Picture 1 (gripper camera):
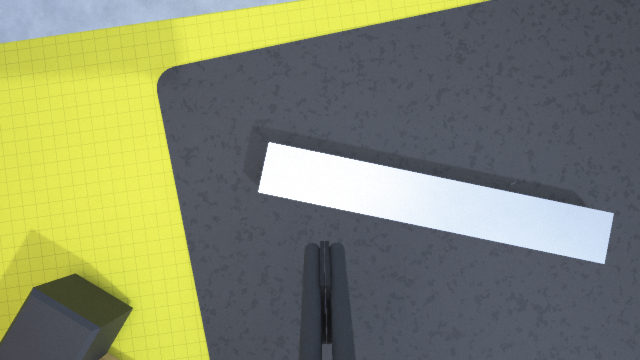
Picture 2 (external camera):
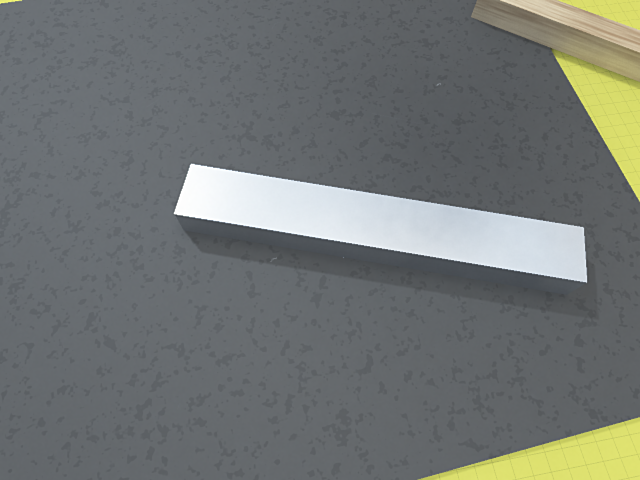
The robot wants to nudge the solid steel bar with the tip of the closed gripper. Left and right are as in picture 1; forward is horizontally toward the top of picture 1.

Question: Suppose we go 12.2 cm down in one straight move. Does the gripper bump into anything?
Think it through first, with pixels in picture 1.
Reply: Path of the gripper's tip: (324, 268) to (324, 232)
Height above the table: 16.6 cm to 4.4 cm
Nothing is in the way.
Answer: No
